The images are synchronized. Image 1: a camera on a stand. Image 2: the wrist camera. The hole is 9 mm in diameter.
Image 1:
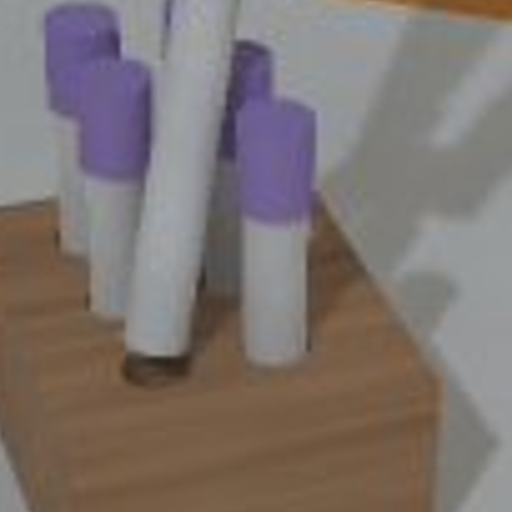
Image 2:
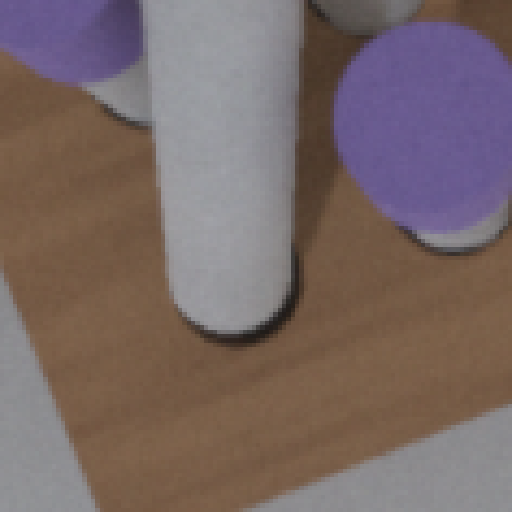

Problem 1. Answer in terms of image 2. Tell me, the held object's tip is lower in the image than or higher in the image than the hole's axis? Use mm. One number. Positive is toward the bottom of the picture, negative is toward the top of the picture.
0
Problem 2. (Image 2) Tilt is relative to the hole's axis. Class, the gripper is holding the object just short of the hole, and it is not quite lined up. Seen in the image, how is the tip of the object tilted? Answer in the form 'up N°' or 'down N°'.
down 20°
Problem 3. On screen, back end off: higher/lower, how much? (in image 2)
Higher, 20°
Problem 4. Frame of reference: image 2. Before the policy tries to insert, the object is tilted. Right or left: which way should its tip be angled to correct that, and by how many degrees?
Right, 7 degrees
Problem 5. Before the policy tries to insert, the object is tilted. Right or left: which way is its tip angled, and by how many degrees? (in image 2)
Left, 7 degrees
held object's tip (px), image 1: [154, 347]
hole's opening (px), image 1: [155, 366]
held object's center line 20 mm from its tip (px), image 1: [177, 196]
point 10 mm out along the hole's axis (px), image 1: [153, 302]
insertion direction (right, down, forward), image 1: [-0.05, 0.84, 0.55]
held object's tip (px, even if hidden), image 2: [229, 281]
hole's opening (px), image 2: [237, 279]
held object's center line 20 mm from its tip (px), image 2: [225, 143]
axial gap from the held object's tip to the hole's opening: 3 mm
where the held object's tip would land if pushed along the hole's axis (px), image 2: [236, 284]
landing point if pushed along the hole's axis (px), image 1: [154, 368]
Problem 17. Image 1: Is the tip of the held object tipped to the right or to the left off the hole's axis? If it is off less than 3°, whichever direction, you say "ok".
left
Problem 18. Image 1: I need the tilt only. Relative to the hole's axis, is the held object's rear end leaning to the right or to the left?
right
